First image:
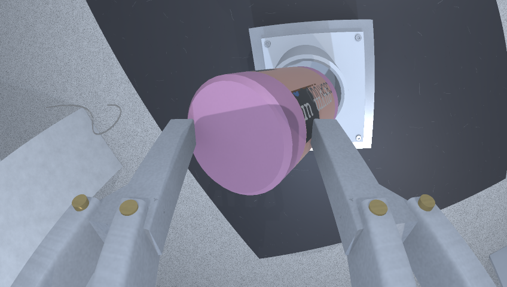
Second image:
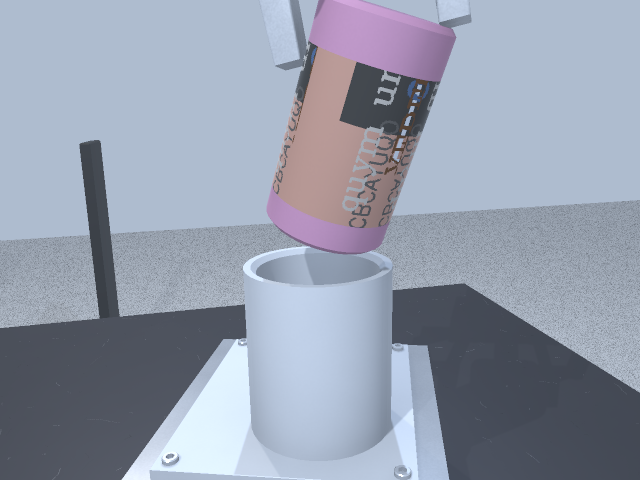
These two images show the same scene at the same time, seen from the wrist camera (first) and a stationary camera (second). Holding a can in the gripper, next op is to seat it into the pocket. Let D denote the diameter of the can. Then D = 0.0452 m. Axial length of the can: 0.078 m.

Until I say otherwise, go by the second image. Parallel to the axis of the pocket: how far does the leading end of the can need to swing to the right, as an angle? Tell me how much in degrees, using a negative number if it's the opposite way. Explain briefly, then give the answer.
Leading end at (323, 226)
50 mm back along its center line: (363, 96)
If it were straight, that would be at (321, 88)
The difference has a component of 40.8 px to the right
At about 2.89 px/mm, that's 40.8 / 2.89 = 14.1 mm
Its tail end leans asin(14.1 / 50) = 16° that way, so its leading end points to the left
Answer: 16

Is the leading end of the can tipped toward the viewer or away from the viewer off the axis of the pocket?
away

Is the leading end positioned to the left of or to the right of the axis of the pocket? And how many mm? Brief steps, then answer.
Leading end at (323, 226), pocket at (317, 263)
Gap along the axis ≈ 14.9 mm
Pushed straight in, it lands at (324, 264)
Its miss has a component of 6.7 px to the right
Scale that way ≈ 2.61 px/mm
Offset = 6.7 / 2.61 = 2.6 mm
Answer: right, 2.6 mm
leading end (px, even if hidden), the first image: (303, 102)
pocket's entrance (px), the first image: (307, 95)
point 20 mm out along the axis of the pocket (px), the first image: (307, 105)
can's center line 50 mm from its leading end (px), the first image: (266, 121)
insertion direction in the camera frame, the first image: [0.19, -0.48, 0.85]
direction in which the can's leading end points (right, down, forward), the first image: [0.51, -0.31, 0.80]
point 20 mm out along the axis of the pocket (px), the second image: (316, 212)
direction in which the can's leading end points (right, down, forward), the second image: [-0.27, 0.87, 0.41]
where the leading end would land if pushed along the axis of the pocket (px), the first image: (303, 95)
